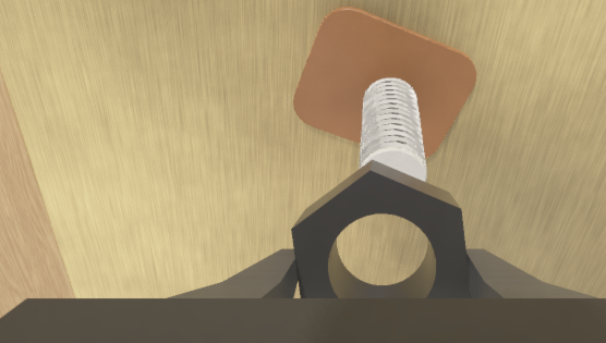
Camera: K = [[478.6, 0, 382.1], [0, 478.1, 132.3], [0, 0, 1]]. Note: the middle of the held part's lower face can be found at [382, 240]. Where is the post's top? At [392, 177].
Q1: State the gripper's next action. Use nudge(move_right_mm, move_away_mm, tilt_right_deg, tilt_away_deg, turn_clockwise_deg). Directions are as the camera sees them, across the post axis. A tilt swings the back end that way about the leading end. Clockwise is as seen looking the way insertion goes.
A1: nudge(3.4, 5.9, 0, 28, 0)
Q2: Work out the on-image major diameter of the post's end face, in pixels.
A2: 64 px
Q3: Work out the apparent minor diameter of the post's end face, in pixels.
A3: 51 px
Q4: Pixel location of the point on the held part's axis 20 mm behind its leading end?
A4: [382, 266]
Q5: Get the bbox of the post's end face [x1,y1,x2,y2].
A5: [360, 150, 424, 202]
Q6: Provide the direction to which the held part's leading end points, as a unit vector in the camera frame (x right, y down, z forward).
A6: [0.00, -0.06, 1.00]
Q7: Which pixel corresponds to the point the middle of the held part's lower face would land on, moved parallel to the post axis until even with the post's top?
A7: [382, 163]
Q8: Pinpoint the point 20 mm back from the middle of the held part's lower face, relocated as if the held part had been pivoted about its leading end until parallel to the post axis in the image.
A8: [382, 302]
